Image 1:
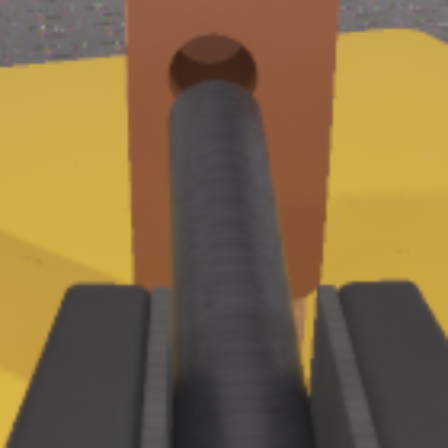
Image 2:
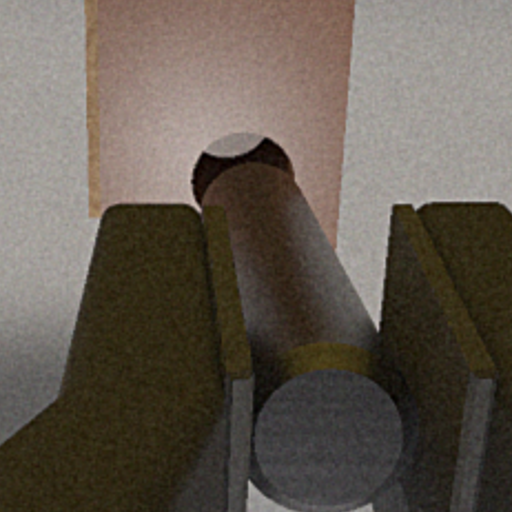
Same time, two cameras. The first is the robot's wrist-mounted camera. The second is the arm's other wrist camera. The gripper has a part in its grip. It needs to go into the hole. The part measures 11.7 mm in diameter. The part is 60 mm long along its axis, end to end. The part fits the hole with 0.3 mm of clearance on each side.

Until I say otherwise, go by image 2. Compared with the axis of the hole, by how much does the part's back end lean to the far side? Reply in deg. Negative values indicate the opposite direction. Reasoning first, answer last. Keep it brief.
Tip at (252, 212)
50 mm back along its center line: (308, 379)
If it were straight, that would be at (319, 494)
The difference has a component of 107.4 px to the near side
At about 11.66 px/mm, that's 107.4 / 11.66 = 9.2 mm
Its back end leans asin(9.2 / 50) = 11° that way, so its tip points to the far side
Final answer: -11
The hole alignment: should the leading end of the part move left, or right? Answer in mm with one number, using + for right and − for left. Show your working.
Tip at (252, 212), hole at (242, 180)
Gap along the axis ≈ 11.5 mm
Pushed straight in, it lands at (243, 173)
Its miss has a component of 2.1 px right
Scale that way ≈ 8.42 px/mm
Offset = 2.1 / 8.42 = 0.2 mm
Final answer: -0.2
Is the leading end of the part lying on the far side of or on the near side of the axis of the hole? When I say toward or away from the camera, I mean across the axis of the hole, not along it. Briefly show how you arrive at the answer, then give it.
Image 2: tip at (252, 212), hole at (242, 180)
Image 1: tip at (214, 115), hole at (212, 76)
Let g be the gap along the axis, d the offset away from image 2's camera, and s the offset to the right in image 2
s ≈ 0.2 mm
In image 2 it looks 3.7 mm out along the axis: 0.39 g + 0.92 d = 3.7
In image 1 it looks 4.8 mm out along the axis: 0.34 g - 0.93 d + 0.17 s = 4.8
Solving: g = 11.6 mm, d = -0.9 mm
Final answer: near side
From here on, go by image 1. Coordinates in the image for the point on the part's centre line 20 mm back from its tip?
(223, 216)
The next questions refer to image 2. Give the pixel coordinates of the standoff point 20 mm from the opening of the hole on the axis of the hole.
(259, 254)
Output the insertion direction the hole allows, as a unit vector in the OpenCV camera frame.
[-0.01, -0.42, 0.91]
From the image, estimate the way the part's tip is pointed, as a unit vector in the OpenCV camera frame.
[0.01, -0.25, 0.97]
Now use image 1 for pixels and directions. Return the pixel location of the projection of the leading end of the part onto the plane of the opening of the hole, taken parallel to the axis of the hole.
(212, 83)
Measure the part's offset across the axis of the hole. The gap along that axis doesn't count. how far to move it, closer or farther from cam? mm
closer, 1.0 mm
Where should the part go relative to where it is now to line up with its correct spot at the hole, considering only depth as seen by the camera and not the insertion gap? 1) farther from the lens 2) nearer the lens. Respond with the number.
2
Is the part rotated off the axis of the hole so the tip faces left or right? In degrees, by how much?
1 degree left
